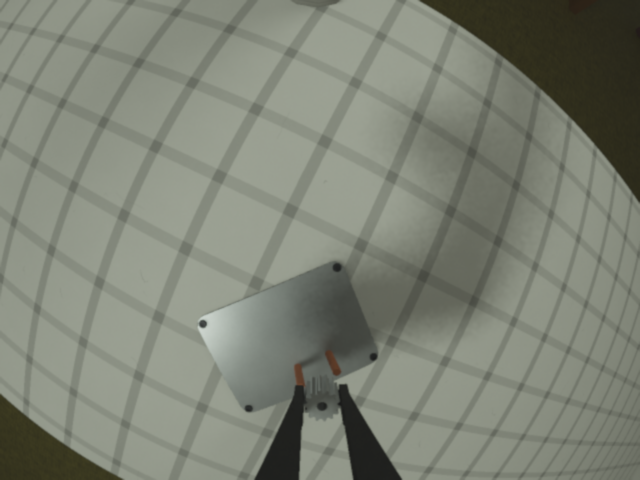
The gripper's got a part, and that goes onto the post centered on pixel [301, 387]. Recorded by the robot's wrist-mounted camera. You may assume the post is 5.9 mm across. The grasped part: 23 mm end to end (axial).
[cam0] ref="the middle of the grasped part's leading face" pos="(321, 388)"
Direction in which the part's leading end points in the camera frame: [-0.02, -0.01, 1.00]
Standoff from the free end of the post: 11 mm
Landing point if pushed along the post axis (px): (318, 381)
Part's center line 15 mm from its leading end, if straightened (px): (324, 399)
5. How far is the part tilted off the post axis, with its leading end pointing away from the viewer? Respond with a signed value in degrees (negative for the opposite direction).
2
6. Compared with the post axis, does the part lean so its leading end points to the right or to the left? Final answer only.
Right
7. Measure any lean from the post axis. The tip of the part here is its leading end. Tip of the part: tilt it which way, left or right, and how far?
6° to the left
